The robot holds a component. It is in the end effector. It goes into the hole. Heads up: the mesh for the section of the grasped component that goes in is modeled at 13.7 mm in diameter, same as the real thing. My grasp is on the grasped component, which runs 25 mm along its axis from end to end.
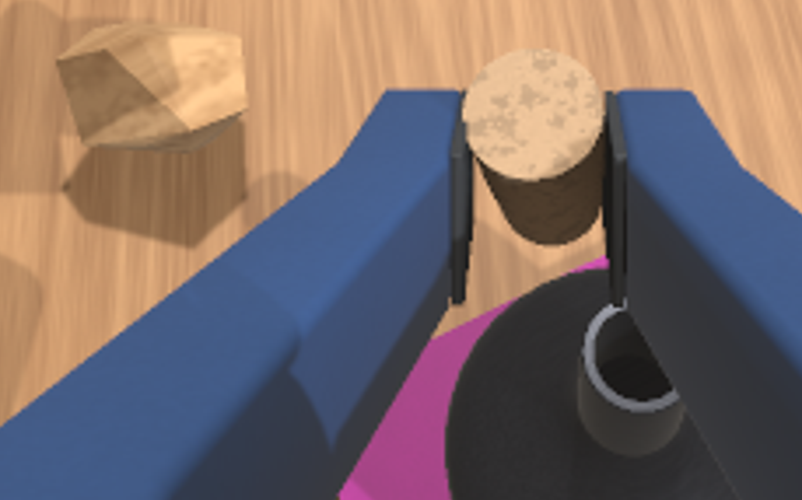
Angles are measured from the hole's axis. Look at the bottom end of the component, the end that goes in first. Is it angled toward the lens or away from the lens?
away

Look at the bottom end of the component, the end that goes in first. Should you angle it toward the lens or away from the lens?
toward

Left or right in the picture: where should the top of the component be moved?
Right

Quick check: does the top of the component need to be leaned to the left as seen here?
No.

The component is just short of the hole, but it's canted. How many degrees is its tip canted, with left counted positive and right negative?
-5°

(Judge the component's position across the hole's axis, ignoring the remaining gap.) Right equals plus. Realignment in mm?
13.8 mm
